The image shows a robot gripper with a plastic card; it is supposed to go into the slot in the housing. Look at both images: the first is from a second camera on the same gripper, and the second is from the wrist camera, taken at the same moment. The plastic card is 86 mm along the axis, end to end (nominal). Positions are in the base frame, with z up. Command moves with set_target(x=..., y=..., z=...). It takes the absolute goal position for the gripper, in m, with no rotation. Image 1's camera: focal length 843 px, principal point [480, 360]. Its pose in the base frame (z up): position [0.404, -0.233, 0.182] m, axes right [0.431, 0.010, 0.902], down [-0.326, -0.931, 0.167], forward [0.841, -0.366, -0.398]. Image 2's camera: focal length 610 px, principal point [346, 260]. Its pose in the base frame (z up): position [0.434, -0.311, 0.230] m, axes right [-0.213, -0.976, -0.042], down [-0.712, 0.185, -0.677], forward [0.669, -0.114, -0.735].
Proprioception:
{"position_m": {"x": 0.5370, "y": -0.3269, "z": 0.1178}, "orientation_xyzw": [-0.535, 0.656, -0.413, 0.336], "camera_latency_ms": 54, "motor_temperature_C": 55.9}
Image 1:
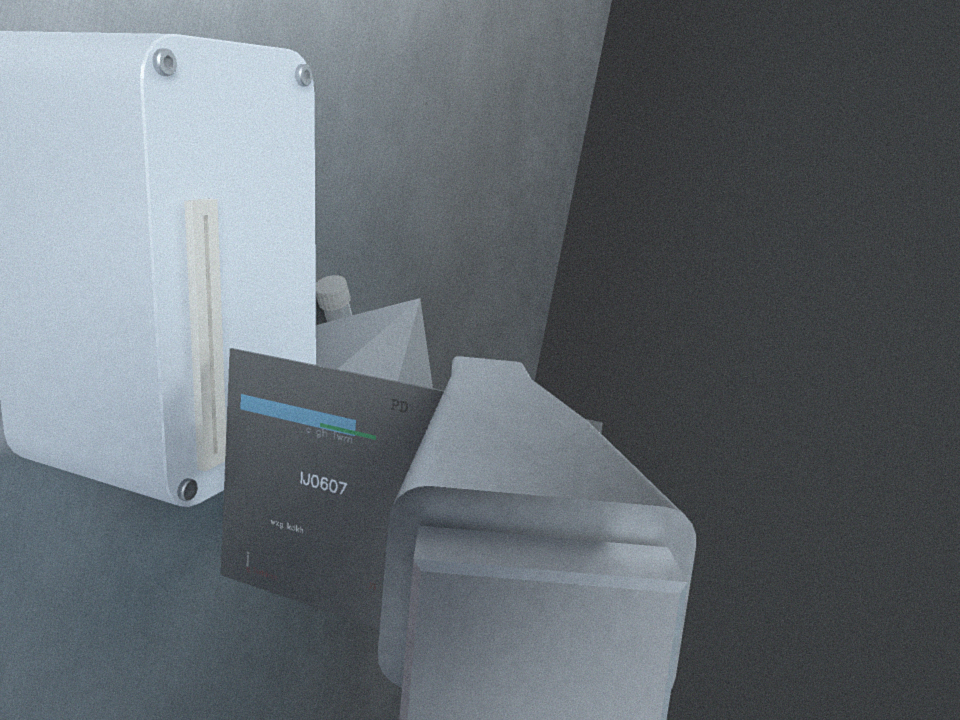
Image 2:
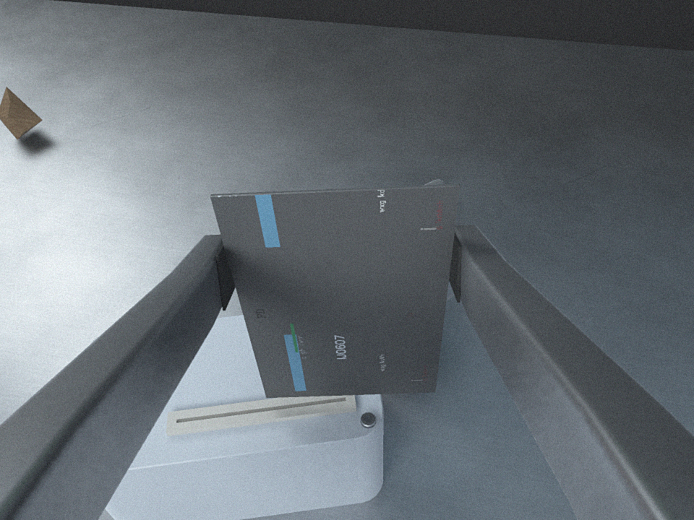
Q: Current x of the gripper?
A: 0.5370 m

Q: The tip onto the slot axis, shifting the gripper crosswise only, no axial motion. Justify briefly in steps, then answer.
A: Now at {"x": 0.5370, "y": -0.3269, "z": 0.1178}
Move by {"x": 0.0031, "y": 0.0287, "z": 0.0000}
x: 0.5370 + 0.0031 = 0.5401
y: -0.3269 + 0.0287 = -0.2982
z: 0.1178 + 0.0000 = 0.1178
=> set_target(x=0.5401, y=-0.2982, z=0.1178)
